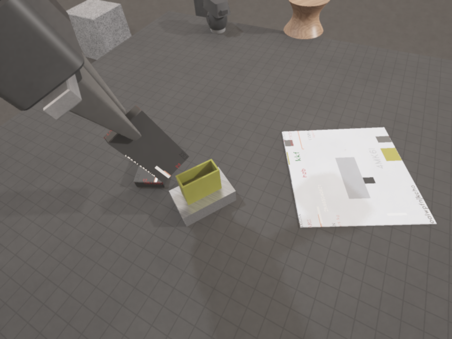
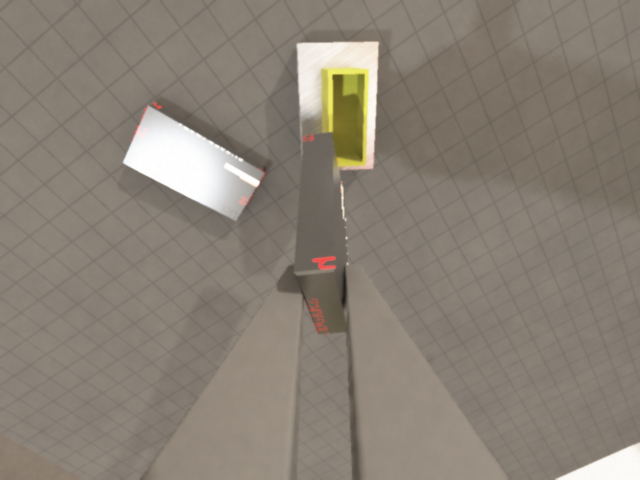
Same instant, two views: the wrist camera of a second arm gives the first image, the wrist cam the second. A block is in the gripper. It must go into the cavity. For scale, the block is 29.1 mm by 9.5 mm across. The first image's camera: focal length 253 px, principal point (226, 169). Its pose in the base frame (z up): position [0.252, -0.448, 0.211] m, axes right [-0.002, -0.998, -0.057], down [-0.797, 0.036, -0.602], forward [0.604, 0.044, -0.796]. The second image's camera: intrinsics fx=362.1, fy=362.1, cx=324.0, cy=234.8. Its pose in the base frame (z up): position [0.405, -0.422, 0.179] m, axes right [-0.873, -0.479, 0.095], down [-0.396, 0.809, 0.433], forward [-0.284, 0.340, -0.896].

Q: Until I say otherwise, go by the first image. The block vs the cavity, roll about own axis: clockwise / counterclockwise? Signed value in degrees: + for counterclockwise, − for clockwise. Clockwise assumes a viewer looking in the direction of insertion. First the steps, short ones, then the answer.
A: Across its tip, its midline runs from (162, 179) to (186, 154)
Matched to the cavity, that would run from (160, 178) to (187, 156)
So it's rolled about 10° counterclockwise
So: +10
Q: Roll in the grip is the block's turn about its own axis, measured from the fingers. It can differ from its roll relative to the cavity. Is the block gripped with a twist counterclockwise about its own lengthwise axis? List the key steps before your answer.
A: Across its tip, its midline runs from (162, 179) to (186, 154)
Square in the fingers, that would run from (160, 178) to (187, 156)
So it's rolled about 10° counterclockwise
So: yes
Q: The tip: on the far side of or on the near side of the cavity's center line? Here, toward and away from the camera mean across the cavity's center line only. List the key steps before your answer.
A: The first image: tip at (174, 167), cavity at (197, 172)
The second image: tip at (325, 168), cavity at (348, 120)
Let g be the gap along the axis, d the offset away from the first image's camera, and s the offset to the right in the first image
s ≈ -16.6 mm
In the first image it looks 9.0 mm out along the axis: 0.61 g + 0.79 d + 0.05 s = 9.0
In the second image it looks 5.2 mm out along the axis: 0.21 g - 0.83 d - 0.52 s = 5.2
Solving: g = 8.1 mm, d = 6.2 mm
So: far side
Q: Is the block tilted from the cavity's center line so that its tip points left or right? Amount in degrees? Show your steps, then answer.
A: Tip at (174, 167)
30 mm back along its center line: (150, 147)
If it were straight, that would be at (164, 141)
The difference has a component of 16.1 px left
At about 1.44 px/mm, that's 16.1 / 1.44 = 11.2 mm
Its rear end leans asin(11.2 / 30) = 22° that way, so its tip points right
So: 22 degrees right
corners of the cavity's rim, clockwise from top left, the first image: (177, 176), (210, 160), (217, 169), (183, 186)
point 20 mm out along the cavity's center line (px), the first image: (193, 157)
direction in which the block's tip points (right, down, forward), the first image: [0.41, 0.47, 0.78]
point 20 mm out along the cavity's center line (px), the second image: (358, 130)
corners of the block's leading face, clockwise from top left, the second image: (305, 136), (330, 132), (342, 195), (321, 198)
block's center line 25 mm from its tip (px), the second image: (325, 216)
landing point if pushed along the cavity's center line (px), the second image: (323, 162)
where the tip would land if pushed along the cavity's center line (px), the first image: (176, 173)
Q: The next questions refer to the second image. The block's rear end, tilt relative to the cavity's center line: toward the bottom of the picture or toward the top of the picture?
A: down
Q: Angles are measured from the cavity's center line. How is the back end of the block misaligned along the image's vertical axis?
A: Tilted down
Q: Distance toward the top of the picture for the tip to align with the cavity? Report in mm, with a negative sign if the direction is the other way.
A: +15.2
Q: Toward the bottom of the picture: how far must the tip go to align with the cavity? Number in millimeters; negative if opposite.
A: -15.2
